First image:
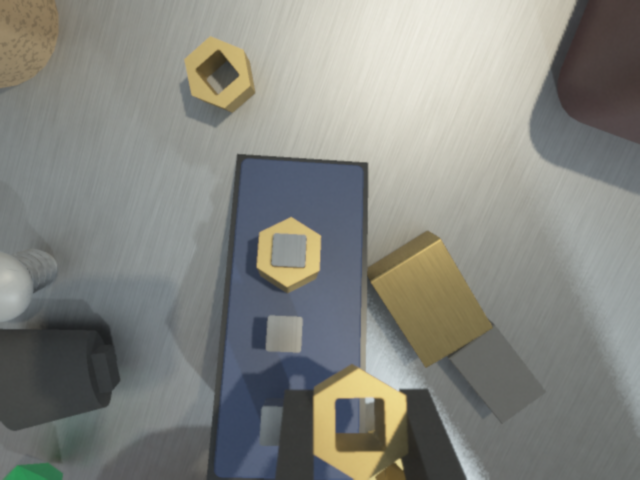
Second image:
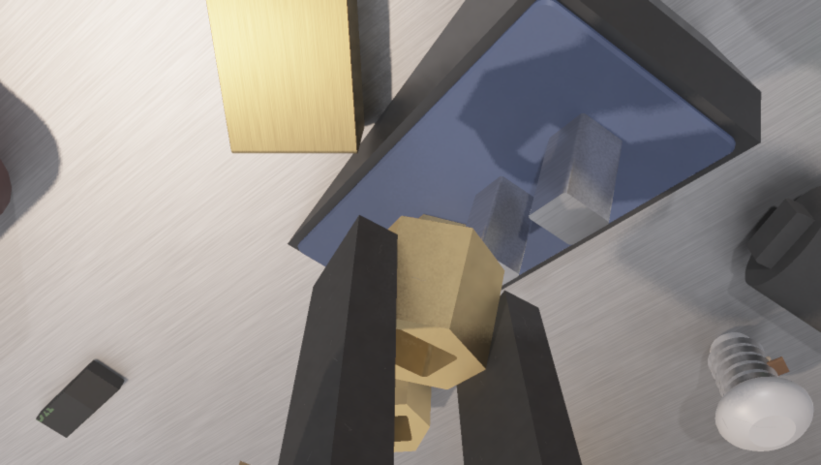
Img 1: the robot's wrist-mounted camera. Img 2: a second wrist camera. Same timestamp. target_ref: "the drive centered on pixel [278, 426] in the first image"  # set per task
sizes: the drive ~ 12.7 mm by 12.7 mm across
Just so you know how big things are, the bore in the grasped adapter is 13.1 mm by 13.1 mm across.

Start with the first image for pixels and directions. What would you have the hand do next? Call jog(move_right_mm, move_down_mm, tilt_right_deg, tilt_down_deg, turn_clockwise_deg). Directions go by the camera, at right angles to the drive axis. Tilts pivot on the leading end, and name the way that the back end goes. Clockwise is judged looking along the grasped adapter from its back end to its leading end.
jog(-23.0, 7.9, 3, -1, 3)
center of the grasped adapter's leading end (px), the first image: (352, 410)
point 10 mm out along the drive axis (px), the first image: (278, 431)
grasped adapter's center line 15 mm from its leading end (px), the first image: (357, 419)
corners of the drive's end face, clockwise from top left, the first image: (261, 406), (298, 407), (296, 446), (259, 445)
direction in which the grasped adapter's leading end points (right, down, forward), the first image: [-0.01, 0.22, 0.98]
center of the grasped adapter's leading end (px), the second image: (437, 257)
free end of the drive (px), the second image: (568, 219)
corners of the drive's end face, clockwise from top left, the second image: (527, 216), (565, 191), (610, 222), (570, 245)
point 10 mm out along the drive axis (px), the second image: (560, 255)
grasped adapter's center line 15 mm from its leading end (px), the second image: (420, 320)
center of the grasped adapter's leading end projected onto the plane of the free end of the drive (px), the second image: (462, 183)
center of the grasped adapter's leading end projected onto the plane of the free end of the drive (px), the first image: (344, 401)
